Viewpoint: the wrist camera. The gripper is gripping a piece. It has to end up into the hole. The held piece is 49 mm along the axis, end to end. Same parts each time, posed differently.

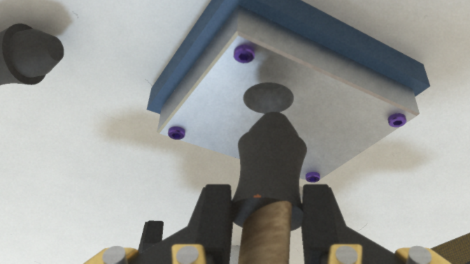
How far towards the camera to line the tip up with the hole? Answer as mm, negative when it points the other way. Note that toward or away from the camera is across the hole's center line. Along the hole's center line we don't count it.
0
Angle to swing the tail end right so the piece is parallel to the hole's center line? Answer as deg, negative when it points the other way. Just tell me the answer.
+5
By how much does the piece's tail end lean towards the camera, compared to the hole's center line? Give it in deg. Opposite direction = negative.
+3

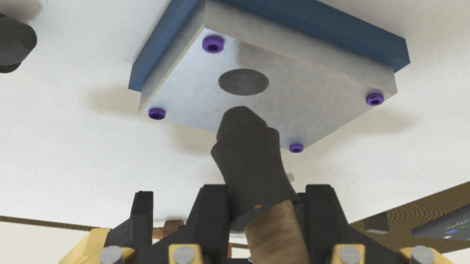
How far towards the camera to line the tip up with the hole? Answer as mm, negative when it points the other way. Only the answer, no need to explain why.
-4
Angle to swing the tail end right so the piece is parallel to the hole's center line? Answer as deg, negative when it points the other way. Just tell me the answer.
-16
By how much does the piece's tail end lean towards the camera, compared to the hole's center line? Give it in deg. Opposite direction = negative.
+1
